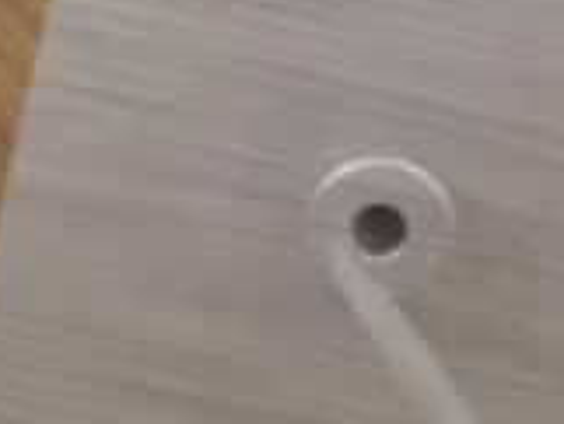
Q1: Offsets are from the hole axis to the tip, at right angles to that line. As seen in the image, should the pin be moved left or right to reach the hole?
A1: Right
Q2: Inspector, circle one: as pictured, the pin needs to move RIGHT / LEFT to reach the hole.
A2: Right
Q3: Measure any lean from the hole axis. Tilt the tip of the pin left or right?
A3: Right
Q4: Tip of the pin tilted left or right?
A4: Left
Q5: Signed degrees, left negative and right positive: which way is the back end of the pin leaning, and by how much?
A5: +26.6°
